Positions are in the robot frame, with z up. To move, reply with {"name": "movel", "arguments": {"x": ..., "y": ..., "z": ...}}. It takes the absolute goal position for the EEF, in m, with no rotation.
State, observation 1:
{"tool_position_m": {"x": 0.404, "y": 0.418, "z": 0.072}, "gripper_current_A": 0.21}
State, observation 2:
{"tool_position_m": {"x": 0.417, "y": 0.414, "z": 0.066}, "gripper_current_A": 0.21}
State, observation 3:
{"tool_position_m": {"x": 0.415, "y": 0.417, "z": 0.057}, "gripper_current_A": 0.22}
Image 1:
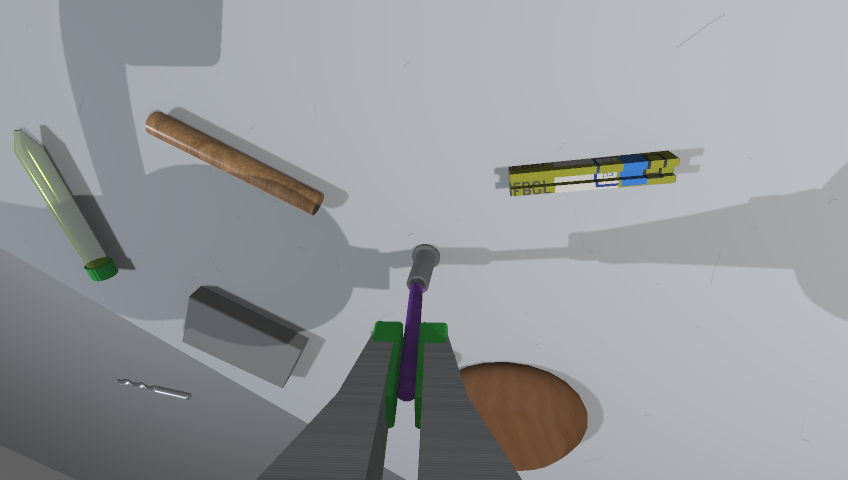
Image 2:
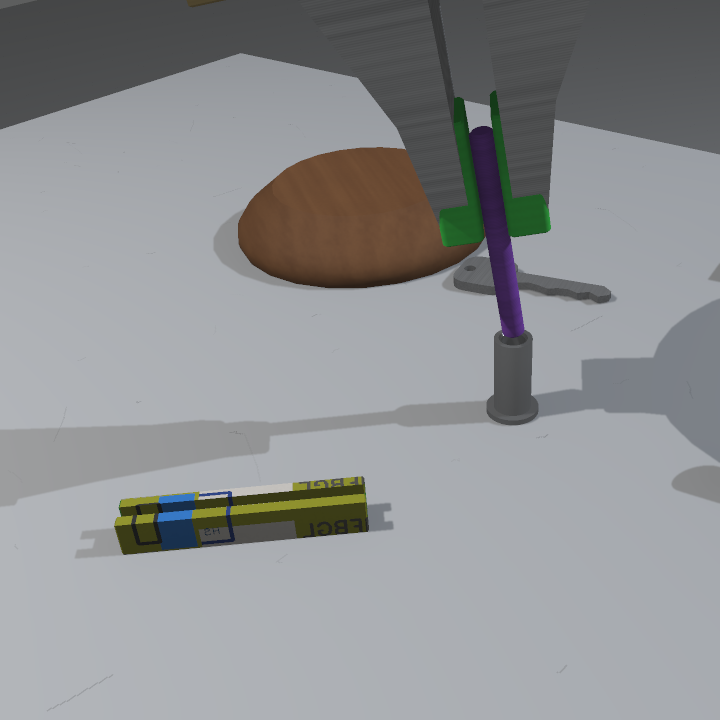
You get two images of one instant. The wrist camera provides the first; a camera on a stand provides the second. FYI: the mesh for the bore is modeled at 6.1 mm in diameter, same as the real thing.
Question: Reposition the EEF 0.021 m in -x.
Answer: {"name": "movel", "arguments": {"x": 0.394, "y": 0.417, "z": 0.057}}

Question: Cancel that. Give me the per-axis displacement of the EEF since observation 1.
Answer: {"x": 0.011, "y": -0.001, "z": -0.015}
